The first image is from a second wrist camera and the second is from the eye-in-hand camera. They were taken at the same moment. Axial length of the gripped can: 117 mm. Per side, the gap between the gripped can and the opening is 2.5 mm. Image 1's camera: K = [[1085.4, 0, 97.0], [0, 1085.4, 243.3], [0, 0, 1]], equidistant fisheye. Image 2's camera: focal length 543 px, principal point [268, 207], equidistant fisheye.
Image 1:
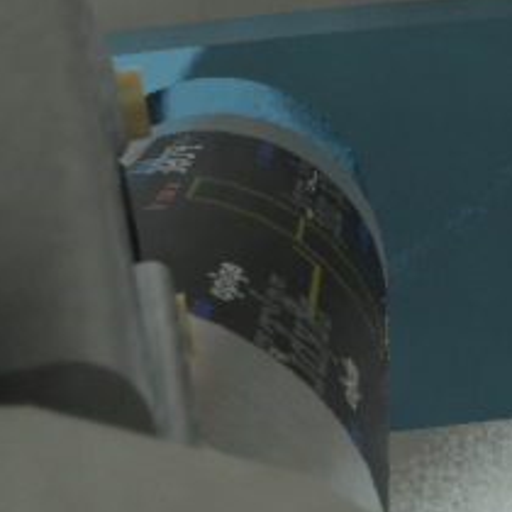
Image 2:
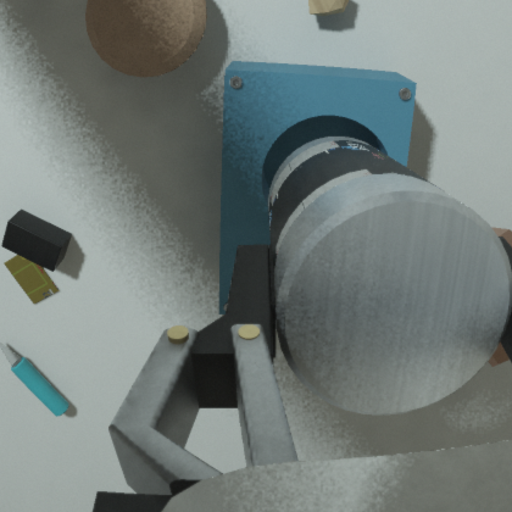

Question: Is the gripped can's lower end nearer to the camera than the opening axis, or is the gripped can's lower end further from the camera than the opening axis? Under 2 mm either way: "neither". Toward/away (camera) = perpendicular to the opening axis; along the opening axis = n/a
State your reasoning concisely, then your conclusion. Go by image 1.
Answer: Image 1: leading end at [224, 269], opening at [218, 229]
Image 2: leading end at [335, 203], opening at [327, 180]
Let g be the gap along the axis, d the offset away from image 1's camera, and s the offset to the right in image 1
s ≈ 1.1 mm
In image 1 it looks 7.4 mm out along the axis: 0.3 g + 0.95 d - 0.01 s = 7.4
In image 2 it looks 10.7 mm out along the axis: 0.32 g - 0.43 d + 0.84 s = 10.7
Solving: g = 28.8 mm, d = -1.3 mm
So: neither
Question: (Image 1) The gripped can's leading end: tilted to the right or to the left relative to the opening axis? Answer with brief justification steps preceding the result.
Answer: Leading end at [224, 269]
30 mm back along its center line: [199, 331]
If it were straight, that would be at [223, 333]
The difference has a component of 24.6 px to the left
At about 6.32 px/mm, that's 24.6 / 6.32 = 3.9 mm
Its tail end leans asin(3.9 / 30) = 7° that way, so its leading end points to the right
So: right
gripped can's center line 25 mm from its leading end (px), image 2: [344, 217]
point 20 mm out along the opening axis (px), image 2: [331, 193]
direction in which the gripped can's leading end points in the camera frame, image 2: [-0.02, -0.23, 0.97]
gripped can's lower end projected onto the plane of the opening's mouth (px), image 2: [329, 182]
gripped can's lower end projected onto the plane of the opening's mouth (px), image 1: [224, 223]
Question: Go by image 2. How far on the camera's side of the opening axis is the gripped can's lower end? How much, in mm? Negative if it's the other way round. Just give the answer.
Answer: -1.6
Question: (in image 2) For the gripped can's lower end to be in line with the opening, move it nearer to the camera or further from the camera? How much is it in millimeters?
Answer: nearer, 1.6 mm
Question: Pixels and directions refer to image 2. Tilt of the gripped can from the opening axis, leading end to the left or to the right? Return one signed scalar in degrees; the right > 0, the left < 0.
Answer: -4
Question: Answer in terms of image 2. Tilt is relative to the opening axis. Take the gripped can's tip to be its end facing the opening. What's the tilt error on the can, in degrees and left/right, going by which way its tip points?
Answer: 4° left
